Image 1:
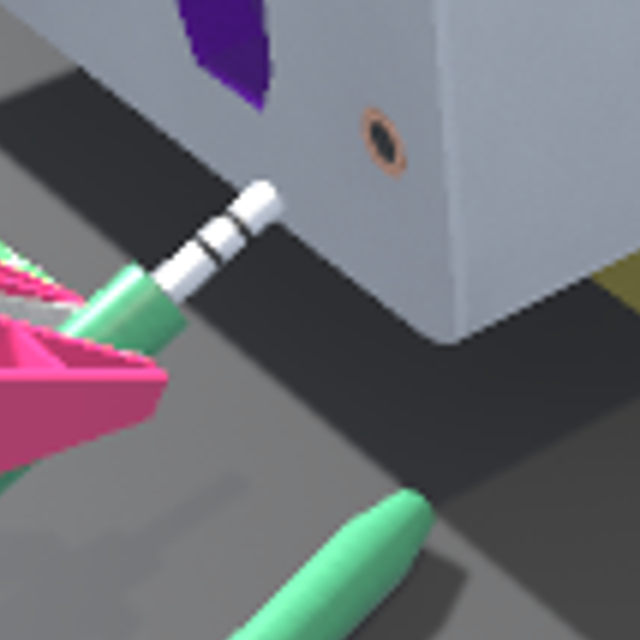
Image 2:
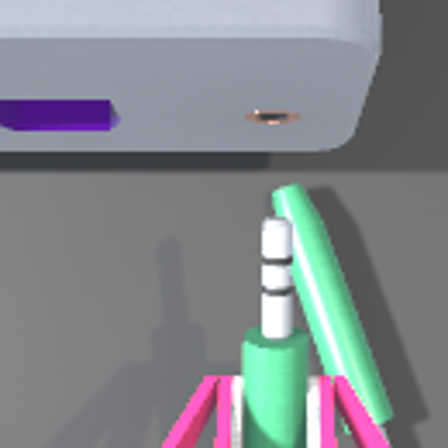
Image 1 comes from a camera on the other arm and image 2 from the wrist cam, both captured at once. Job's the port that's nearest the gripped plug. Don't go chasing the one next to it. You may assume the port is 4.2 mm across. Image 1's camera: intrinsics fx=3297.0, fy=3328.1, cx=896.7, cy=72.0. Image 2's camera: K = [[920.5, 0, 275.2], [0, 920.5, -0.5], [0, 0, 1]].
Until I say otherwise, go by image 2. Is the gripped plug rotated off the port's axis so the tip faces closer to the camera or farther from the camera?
closer
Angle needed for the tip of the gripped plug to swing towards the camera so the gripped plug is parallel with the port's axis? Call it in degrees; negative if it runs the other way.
-23
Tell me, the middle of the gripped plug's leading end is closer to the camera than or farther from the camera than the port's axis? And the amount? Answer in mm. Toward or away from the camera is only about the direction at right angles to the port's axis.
0.4 mm closer
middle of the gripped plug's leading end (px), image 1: (275, 191)
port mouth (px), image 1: (383, 142)
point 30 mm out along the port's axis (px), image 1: (105, 269)
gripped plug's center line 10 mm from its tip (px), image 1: (193, 265)
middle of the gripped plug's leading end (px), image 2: (277, 218)
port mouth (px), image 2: (272, 117)
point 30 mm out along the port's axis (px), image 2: (272, 380)
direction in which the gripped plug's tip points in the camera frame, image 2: [0.01, -1.00, -0.02]
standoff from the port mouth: 12.4 mm
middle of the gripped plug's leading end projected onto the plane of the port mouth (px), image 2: (277, 116)
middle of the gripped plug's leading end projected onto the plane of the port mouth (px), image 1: (386, 141)
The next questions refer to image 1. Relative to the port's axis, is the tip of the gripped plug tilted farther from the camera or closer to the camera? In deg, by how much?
15° closer
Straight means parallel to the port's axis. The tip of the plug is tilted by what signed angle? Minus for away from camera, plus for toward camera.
+15°
